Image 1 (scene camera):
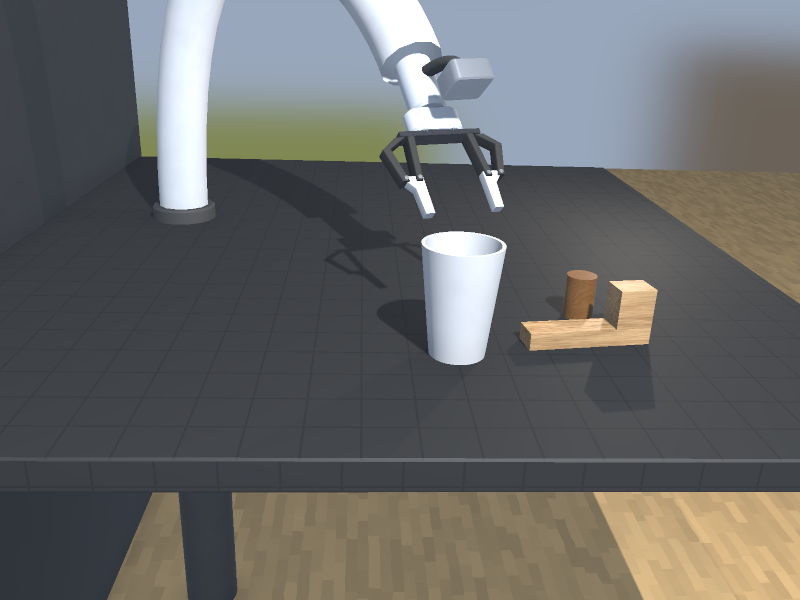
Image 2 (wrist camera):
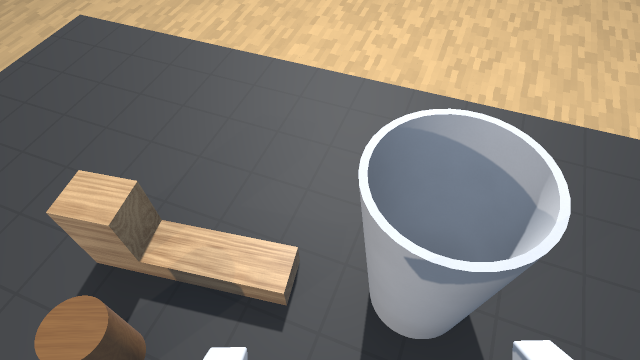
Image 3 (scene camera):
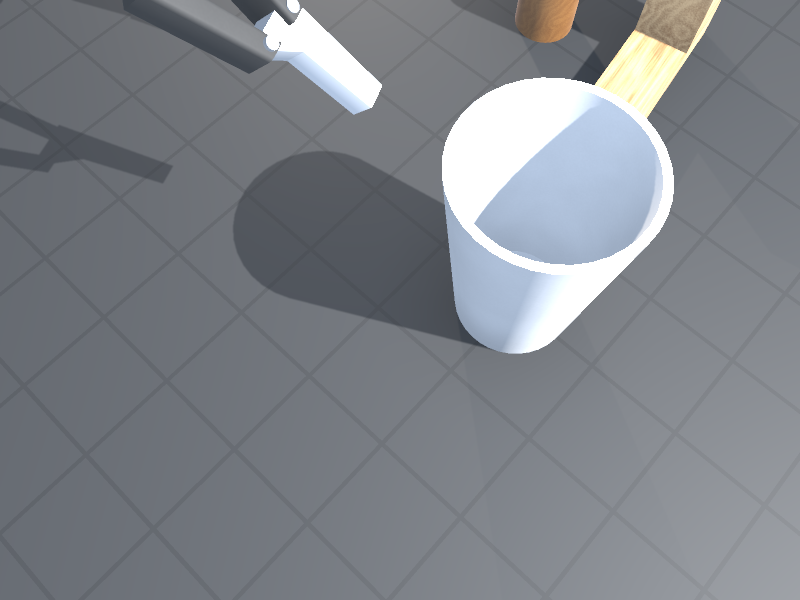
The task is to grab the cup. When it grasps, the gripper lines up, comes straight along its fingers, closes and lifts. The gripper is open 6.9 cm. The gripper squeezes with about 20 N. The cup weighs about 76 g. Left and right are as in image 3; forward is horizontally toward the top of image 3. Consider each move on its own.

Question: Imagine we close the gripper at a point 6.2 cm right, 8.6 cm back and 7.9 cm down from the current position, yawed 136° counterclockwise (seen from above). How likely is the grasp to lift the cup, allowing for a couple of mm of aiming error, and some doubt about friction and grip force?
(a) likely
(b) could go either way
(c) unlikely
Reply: c

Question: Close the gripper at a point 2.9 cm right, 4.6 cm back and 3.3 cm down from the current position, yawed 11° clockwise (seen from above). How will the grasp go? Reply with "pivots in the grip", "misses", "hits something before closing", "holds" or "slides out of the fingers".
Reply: slides out of the fingers

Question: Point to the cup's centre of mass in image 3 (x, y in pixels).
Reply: (530, 247)
